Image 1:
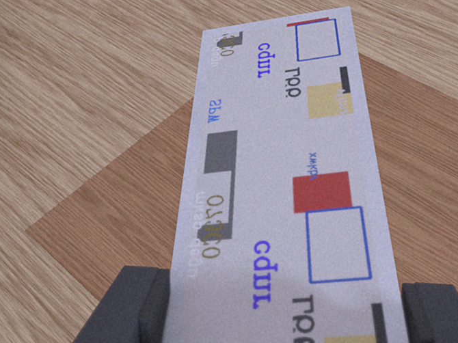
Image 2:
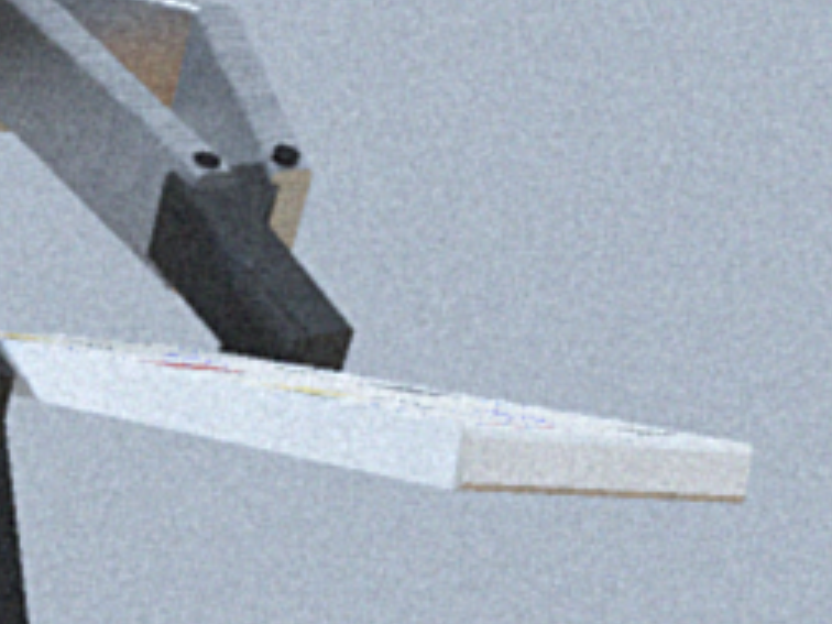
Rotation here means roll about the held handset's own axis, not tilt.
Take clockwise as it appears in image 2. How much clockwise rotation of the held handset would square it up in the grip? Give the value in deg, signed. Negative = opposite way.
-10

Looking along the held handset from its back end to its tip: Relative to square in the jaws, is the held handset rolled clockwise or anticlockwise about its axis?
Anticlockwise

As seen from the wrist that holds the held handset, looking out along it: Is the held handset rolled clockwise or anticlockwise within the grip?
Anticlockwise

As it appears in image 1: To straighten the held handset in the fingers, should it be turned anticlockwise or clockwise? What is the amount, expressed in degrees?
Clockwise, 10 degrees
